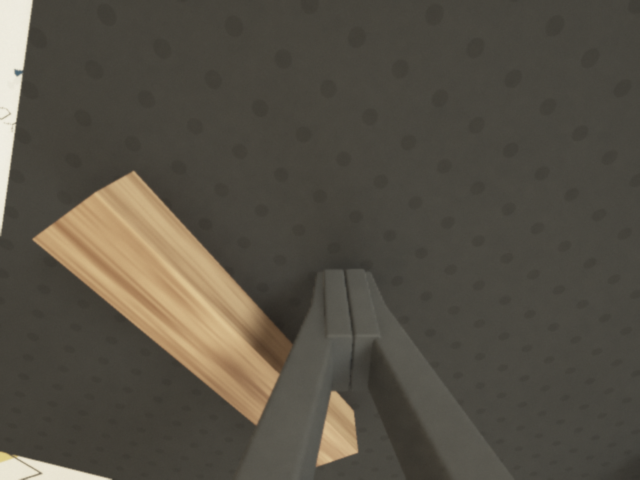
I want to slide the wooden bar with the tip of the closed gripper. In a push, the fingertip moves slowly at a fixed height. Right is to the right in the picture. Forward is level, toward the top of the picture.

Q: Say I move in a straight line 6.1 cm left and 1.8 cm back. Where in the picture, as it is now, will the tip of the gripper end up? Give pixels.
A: (197, 329)

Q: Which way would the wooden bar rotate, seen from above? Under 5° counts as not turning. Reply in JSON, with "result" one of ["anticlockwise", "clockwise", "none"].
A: {"result": "anticlockwise"}
